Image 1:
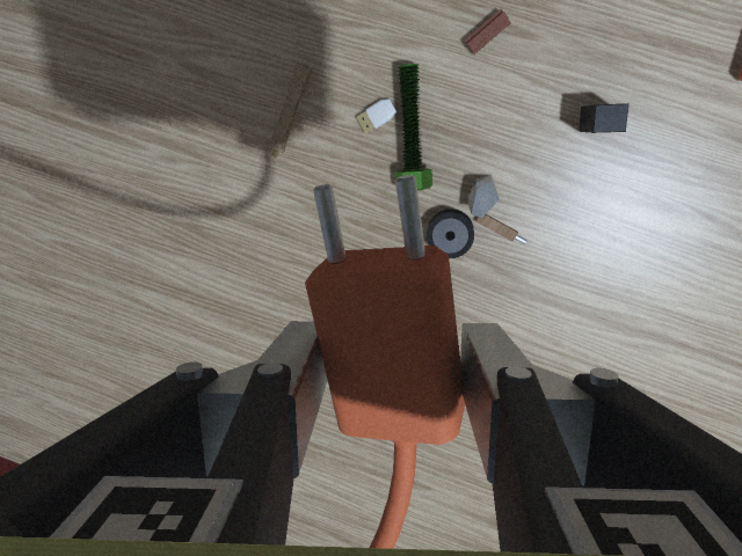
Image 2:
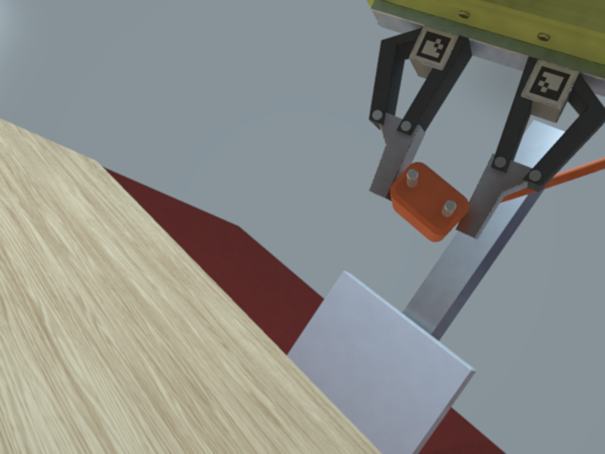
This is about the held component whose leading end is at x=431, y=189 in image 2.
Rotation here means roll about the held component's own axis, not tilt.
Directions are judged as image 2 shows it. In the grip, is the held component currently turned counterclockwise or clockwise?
Clockwise
